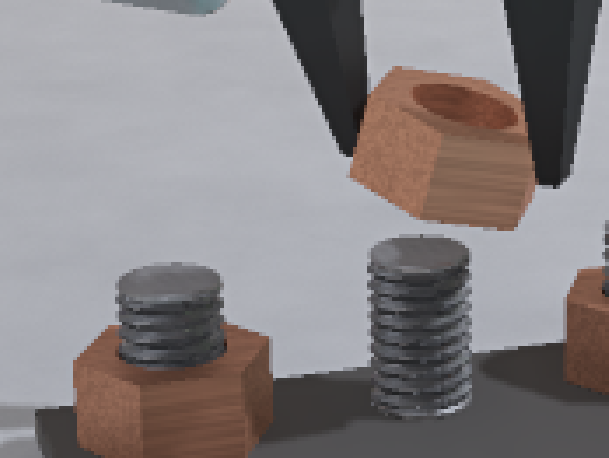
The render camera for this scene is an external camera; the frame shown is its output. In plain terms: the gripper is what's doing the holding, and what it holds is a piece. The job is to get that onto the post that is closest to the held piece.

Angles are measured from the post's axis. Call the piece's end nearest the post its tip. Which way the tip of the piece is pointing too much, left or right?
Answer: It points too much to the left.
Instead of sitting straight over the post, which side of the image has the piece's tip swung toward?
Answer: Left
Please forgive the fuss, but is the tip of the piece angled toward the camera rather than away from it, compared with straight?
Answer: No
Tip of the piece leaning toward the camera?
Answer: No
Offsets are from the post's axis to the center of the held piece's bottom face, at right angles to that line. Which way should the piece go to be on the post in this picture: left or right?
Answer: left
